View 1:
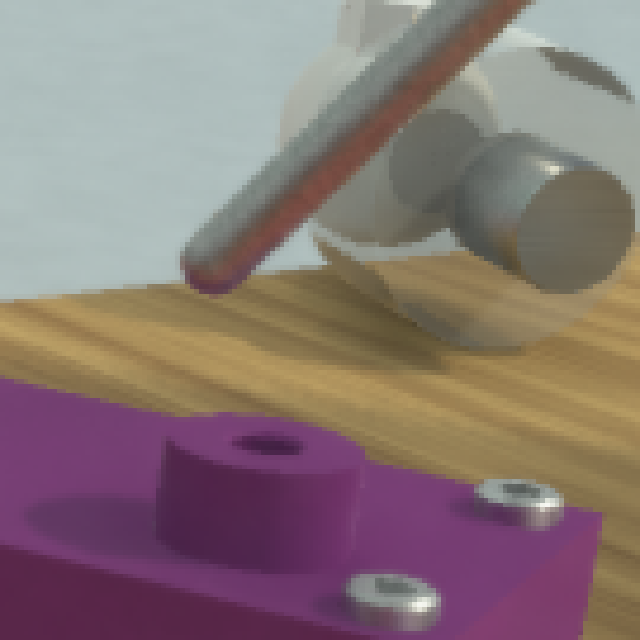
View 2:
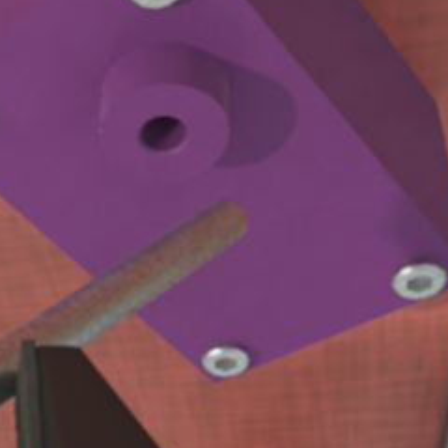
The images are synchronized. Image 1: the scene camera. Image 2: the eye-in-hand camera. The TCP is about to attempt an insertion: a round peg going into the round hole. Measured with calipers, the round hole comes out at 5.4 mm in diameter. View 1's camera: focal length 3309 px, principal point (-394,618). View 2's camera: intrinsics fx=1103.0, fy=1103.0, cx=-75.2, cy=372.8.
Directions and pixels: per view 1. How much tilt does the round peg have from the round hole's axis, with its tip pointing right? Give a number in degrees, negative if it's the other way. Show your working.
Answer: Tip at (190,285)
20 mm back along its center line: (395,87)
If it were straight, that would be at (227,11)
The difference has a component of 176.7 px right
At about 14.35 px/mm, that's 176.7 / 14.35 = 12.3 mm
Its rear end leans asin(12.3 / 20) = 38° that way, so its tip points left
Answer: -38
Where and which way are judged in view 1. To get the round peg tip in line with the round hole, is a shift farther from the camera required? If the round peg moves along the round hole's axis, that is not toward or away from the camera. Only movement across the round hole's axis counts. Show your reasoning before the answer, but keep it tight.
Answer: View 1: tip at (190,285), round hole at (265,442)
View 2: tip at (235,213), round hole at (163,135)
Let g be the gap along the axis, d the offset away from view 1's camera, and s the offset to the right in view 1
s ≈ -7.0 mm
In view 1 it looks 10.7 mm out along the axis: 0.96 g + 0.28 d = 10.7
In view 2 it looks 7.8 mm across the axis (right is positive): -0.57 d - 0.82 s = 7.8
Solving: g = 12.2 mm, d = -3.6 mm
Answer: Yes
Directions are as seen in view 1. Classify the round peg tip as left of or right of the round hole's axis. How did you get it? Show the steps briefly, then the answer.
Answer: Tip at (190,285), round hole at (265,442)
Gap along the axis ≈ 12.2 mm
Pushed straight in, it lands at (168,444)
Its miss has a component of 95.6 px left
Scale that way ≈ 13.63 px/mm
Offset = 95.6 / 13.63 = 7.0 mm
Answer: Left
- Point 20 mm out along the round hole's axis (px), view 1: (304,180)
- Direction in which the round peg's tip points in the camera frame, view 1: [-0.67, 0.67, 0.31]
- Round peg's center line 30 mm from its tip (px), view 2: (68,326)
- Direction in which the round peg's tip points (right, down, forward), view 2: [0.69, -0.44, 0.58]
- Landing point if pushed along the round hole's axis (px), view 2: (232,140)
